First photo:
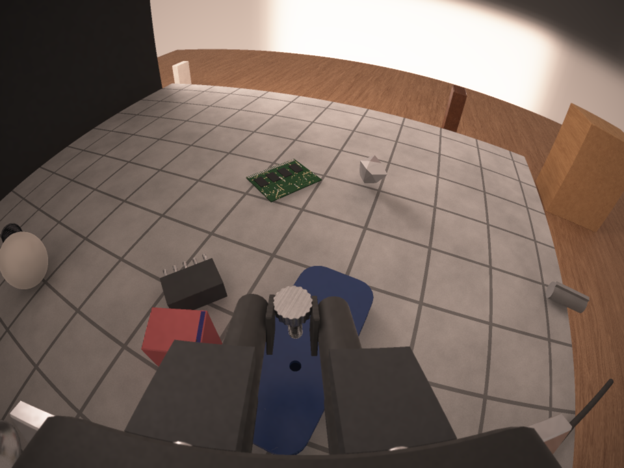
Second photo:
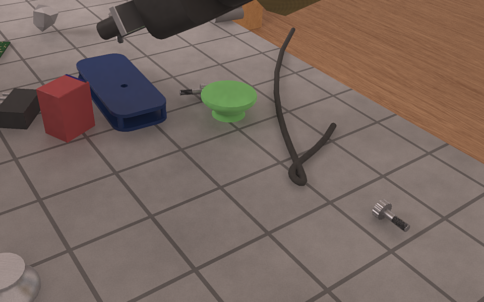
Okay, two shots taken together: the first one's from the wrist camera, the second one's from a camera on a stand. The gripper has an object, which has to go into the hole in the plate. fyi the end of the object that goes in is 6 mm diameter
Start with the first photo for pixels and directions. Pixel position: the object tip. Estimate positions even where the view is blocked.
(295, 333)
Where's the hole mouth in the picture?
(295, 365)
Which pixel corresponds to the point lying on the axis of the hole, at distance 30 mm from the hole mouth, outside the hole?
(295, 344)
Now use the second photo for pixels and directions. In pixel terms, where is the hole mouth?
(124, 85)
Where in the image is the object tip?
(120, 42)
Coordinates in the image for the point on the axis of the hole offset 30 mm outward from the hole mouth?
(121, 56)
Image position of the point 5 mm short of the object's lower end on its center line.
(119, 36)
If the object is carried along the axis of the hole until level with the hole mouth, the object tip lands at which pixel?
(124, 85)
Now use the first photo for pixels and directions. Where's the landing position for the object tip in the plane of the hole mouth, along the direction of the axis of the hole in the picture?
(295, 366)
